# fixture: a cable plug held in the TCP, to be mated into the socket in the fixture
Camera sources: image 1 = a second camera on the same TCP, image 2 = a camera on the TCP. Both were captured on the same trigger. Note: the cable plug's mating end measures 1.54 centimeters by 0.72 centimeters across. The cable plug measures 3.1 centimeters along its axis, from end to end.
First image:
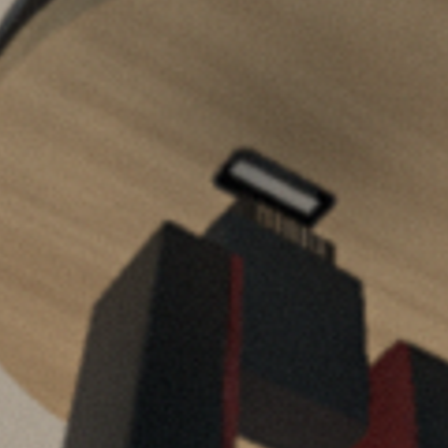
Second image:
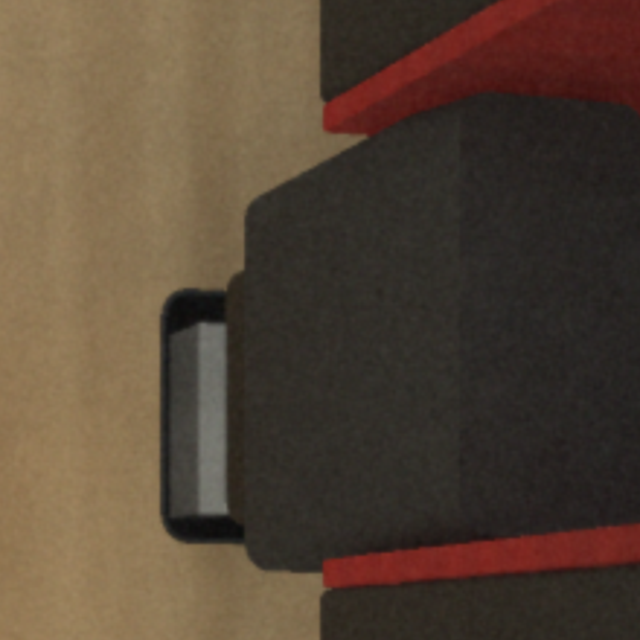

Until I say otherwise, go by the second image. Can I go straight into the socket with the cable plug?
Yes. It's lined up and straight, so guide it straight in.
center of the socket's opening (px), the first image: (274, 190)
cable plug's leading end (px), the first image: (274, 236)
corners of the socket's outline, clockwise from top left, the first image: (241, 145), (338, 198), (306, 233), (209, 182)
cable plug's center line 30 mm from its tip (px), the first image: (273, 414)
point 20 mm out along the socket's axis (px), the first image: (274, 295)
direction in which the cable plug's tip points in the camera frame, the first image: [0.00, -0.63, 0.78]
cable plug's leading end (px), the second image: (279, 399)
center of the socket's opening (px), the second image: (220, 417)
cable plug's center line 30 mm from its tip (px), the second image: (548, 319)
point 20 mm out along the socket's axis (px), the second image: (361, 376)
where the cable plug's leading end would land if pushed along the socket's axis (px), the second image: (220, 417)
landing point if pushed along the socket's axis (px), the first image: (274, 190)
